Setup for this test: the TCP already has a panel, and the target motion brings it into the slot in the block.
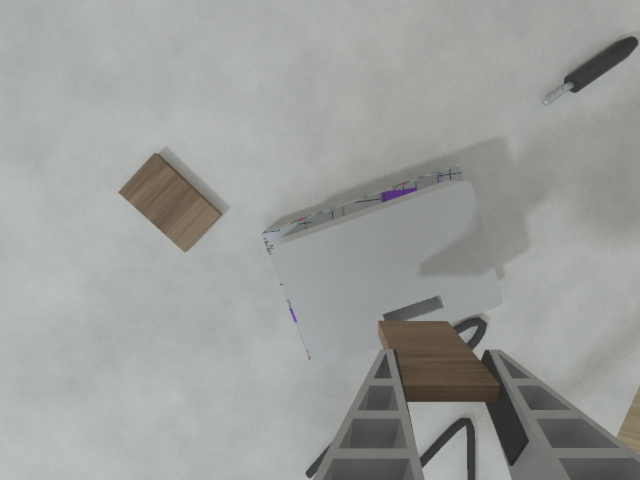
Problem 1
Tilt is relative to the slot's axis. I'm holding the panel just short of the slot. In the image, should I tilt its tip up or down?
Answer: Down

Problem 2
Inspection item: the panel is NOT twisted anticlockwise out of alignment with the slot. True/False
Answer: True

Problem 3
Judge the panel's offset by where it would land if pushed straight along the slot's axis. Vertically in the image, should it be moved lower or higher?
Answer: Lower

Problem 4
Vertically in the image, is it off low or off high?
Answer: High

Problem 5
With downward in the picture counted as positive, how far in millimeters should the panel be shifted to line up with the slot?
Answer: +3.3 mm

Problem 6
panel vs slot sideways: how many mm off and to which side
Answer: 8.7 mm, left
